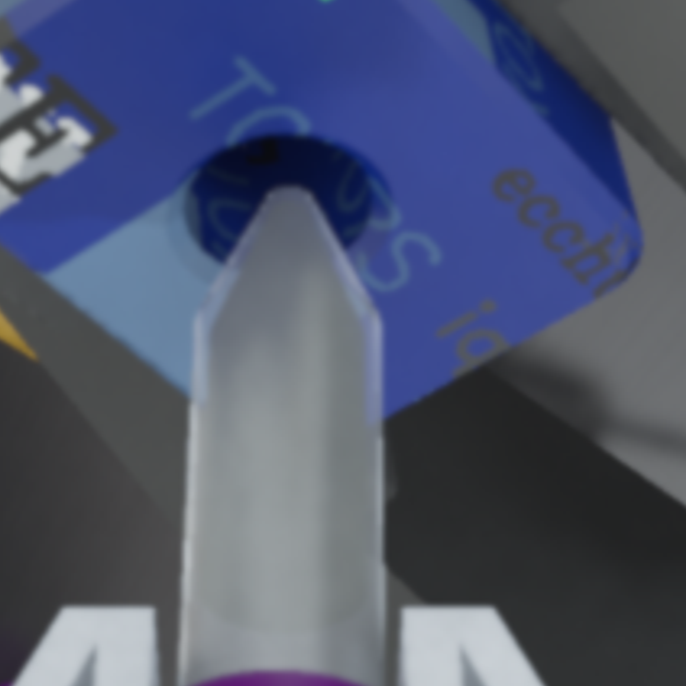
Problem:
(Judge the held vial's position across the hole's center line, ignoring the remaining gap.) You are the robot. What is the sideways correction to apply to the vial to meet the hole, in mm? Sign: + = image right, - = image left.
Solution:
-0.6 mm

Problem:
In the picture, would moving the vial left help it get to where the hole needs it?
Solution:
Yes

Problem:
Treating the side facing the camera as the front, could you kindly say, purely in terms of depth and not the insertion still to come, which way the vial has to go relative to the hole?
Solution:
Toward the back

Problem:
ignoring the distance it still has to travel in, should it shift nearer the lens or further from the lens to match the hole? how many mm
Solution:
further from the lens, 3.0 mm

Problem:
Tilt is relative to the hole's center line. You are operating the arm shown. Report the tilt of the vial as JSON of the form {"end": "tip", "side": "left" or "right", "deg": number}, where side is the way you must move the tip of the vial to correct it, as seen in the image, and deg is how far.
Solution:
{"end": "tip", "side": "left", "deg": 5.9}

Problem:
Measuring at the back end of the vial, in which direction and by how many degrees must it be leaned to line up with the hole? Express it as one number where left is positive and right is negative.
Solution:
-5.9°

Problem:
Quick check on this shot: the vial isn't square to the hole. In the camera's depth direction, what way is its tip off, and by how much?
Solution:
Toward the camera, 6.4°

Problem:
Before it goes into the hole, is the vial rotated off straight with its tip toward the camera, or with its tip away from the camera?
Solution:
It's rotated with its tip toward the camera.

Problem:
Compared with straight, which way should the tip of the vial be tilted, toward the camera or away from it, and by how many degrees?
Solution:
Away from the camera, 6.4°
